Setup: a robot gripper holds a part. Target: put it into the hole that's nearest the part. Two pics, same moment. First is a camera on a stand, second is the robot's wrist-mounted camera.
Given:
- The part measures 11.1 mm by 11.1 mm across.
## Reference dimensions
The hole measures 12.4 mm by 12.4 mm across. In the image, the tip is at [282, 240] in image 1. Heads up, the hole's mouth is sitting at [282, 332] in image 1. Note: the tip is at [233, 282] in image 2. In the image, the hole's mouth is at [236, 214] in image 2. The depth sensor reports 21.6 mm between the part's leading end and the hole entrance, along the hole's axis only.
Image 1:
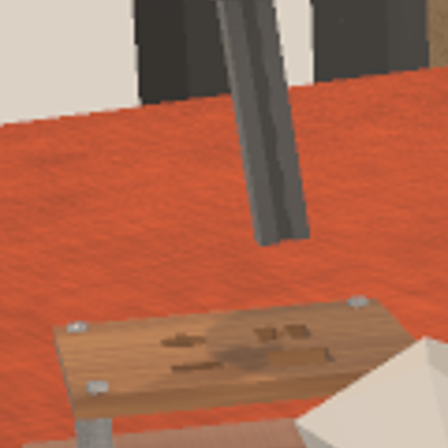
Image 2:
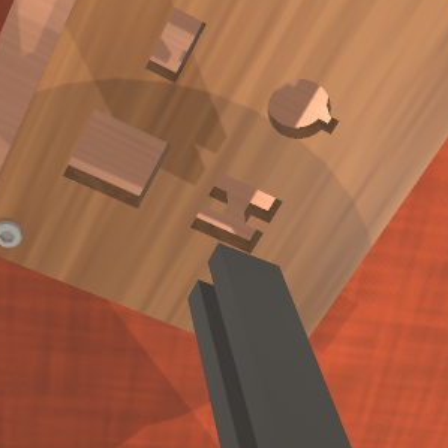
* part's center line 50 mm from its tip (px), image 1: [247, 15]
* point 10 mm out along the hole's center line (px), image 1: [280, 290]
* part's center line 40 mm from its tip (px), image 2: [282, 441]
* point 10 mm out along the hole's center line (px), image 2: [237, 242]
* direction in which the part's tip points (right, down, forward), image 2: [-0.23, -0.52, 0.83]
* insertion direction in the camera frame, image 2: [-0.10, -0.55, 0.83]
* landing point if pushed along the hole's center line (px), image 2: [230, 217]
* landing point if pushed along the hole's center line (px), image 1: [287, 332]
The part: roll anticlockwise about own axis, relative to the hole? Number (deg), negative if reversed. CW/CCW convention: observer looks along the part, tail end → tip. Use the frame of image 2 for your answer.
0
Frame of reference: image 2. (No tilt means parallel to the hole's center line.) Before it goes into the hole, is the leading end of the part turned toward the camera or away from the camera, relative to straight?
away
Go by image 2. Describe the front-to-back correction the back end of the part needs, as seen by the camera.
Leaning away from the camera
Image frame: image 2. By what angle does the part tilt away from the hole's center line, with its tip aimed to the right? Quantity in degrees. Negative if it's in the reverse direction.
-8
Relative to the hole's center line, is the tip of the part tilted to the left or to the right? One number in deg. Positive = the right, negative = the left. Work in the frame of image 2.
-8
